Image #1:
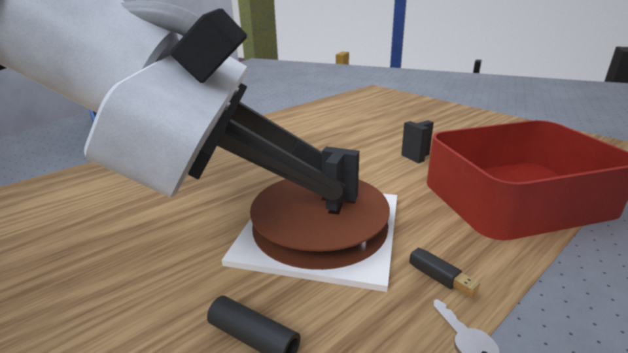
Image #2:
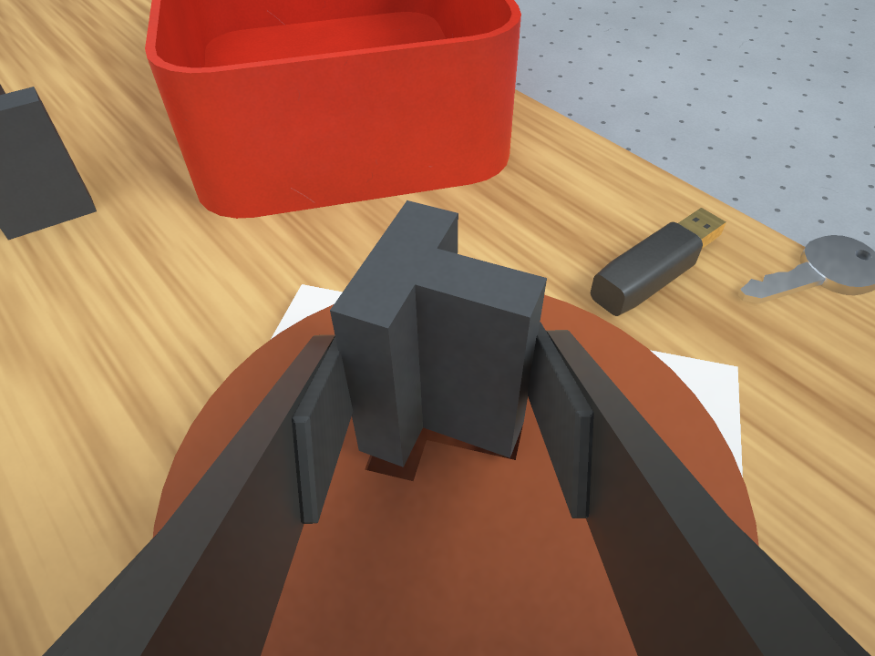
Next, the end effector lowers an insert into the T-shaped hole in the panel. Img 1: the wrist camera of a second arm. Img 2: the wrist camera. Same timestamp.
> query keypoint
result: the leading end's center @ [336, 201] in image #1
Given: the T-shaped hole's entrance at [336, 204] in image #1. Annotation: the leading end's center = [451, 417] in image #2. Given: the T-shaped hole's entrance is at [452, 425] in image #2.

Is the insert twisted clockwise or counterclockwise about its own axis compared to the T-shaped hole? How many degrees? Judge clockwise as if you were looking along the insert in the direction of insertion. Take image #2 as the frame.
7° clockwise
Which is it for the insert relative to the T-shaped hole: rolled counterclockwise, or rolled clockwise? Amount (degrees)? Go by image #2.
7° clockwise
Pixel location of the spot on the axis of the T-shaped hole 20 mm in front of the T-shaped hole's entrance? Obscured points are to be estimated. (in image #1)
[336, 180]
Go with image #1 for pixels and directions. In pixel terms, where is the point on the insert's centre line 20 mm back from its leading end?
[336, 176]
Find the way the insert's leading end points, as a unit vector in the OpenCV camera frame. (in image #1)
[0.02, 0.88, 0.47]
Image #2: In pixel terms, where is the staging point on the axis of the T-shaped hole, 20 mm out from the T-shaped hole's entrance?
[452, 358]
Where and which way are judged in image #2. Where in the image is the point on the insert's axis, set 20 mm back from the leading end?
[451, 347]
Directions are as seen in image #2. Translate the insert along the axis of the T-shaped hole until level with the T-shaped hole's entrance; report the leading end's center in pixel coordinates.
[451, 425]
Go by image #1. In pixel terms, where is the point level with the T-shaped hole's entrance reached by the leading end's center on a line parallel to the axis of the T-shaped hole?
[336, 204]
